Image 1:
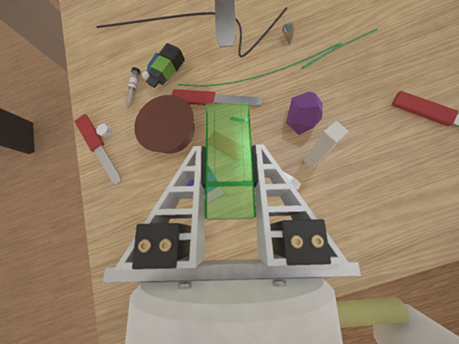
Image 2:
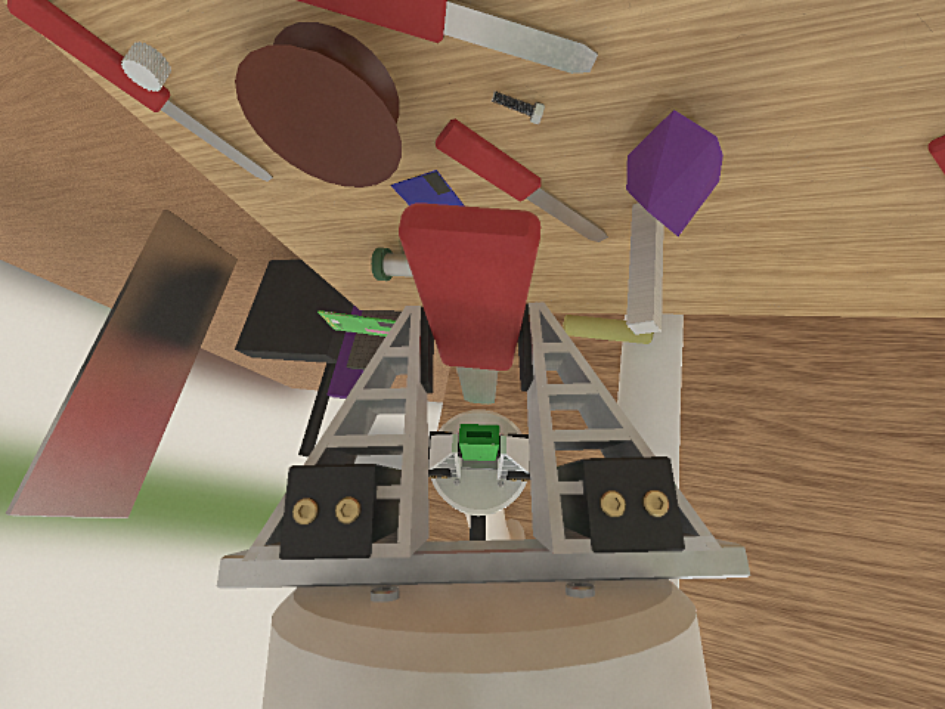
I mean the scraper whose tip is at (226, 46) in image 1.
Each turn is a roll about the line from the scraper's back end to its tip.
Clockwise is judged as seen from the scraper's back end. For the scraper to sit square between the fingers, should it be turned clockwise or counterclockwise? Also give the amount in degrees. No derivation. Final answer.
7.4 deg counterclockwise

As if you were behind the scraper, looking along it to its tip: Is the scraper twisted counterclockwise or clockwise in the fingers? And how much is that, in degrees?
7.4 deg clockwise
